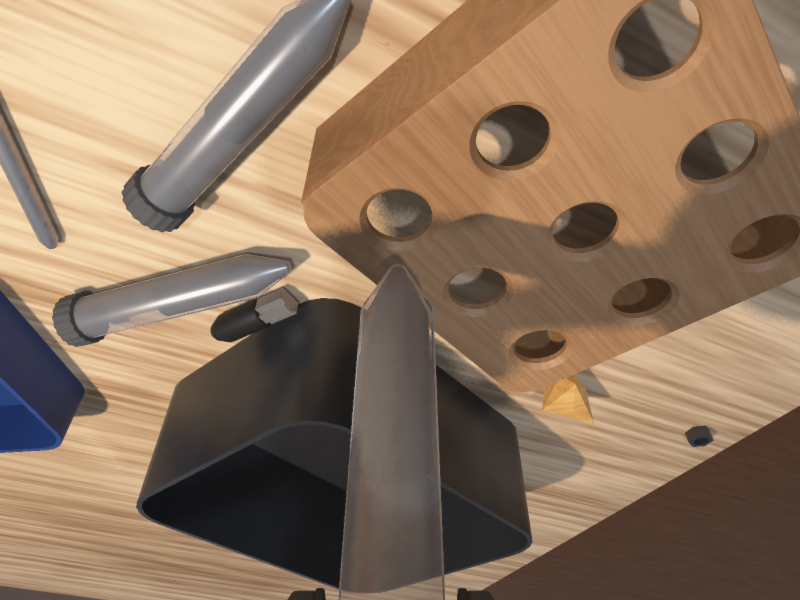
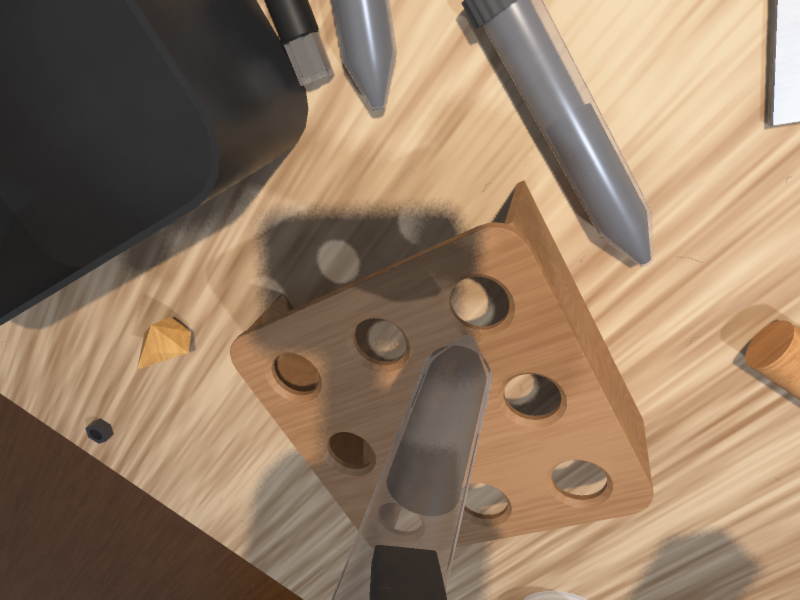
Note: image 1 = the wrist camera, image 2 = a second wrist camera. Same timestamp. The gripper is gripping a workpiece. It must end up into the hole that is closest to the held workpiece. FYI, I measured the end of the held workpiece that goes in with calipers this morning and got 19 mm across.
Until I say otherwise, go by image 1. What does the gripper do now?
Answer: It's lined up and straight, so push it straight in.
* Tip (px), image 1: [397, 270]
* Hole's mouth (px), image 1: [399, 220]
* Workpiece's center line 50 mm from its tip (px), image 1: [395, 425]
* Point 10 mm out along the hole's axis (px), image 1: [398, 242]
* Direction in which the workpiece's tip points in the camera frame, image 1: [0.00, -0.72, 0.69]
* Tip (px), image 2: [467, 341]
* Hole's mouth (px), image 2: [478, 306]
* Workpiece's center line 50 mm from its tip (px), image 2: [432, 457]
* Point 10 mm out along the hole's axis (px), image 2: [473, 321]
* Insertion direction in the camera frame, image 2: [0.25, -0.48, 0.84]
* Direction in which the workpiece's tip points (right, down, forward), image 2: [0.25, -0.48, 0.84]
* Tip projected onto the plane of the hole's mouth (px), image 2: [478, 306]
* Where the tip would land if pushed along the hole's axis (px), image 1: [398, 220]
